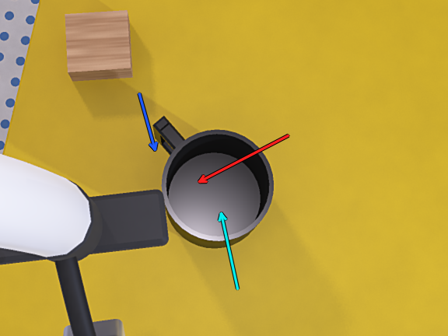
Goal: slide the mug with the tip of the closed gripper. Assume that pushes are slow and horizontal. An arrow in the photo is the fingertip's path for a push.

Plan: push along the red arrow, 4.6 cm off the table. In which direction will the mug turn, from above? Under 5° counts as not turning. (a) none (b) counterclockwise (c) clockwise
b
